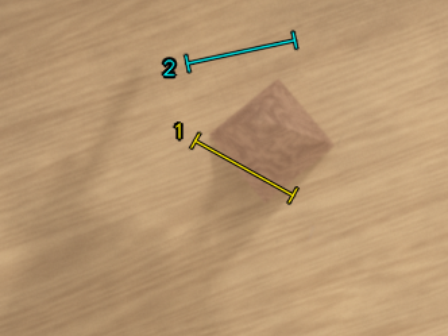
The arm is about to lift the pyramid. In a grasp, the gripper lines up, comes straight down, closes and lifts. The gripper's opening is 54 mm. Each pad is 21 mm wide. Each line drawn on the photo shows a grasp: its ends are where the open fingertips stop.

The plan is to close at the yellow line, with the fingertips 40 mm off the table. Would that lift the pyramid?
No
